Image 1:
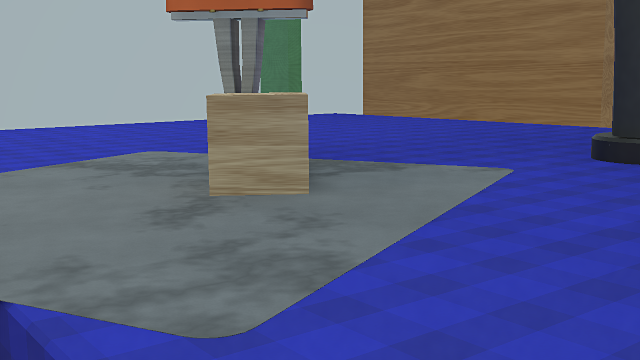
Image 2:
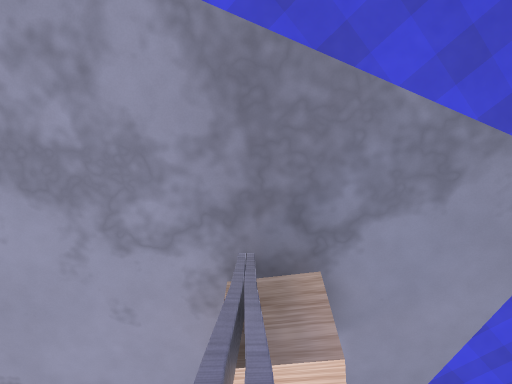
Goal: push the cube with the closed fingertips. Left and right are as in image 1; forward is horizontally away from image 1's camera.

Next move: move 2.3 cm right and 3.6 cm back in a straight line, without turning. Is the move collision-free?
No
